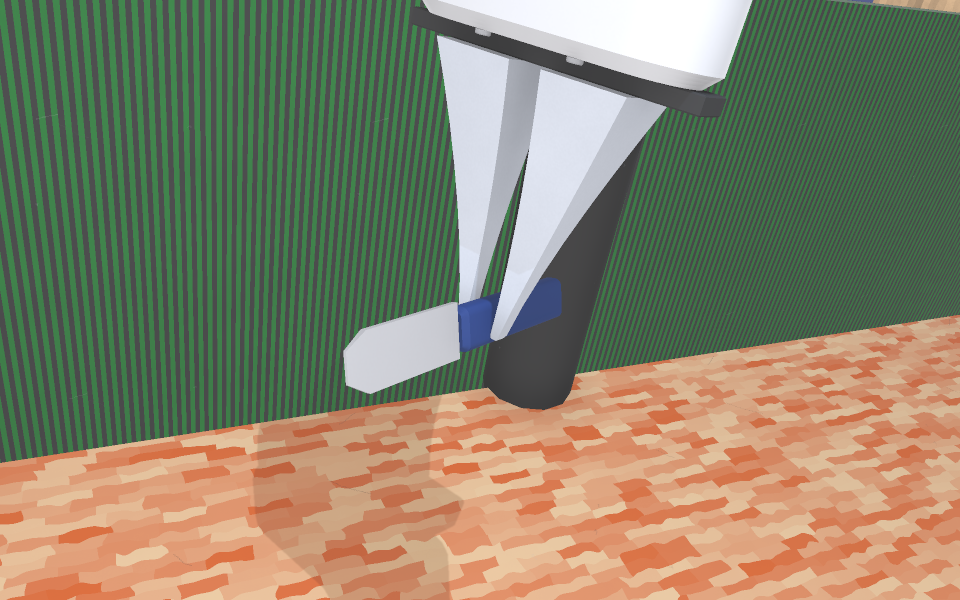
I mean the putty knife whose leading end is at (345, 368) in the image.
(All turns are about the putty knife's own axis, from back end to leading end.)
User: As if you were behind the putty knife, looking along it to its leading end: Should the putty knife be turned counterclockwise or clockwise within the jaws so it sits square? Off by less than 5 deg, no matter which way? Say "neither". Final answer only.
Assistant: Counterclockwise
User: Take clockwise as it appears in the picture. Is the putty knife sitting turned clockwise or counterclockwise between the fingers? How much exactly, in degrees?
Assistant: 19 deg counterclockwise
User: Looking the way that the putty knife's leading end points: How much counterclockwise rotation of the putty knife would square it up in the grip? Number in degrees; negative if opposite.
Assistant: 19
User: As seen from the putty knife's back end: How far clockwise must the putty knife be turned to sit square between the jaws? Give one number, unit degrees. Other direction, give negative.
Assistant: -19
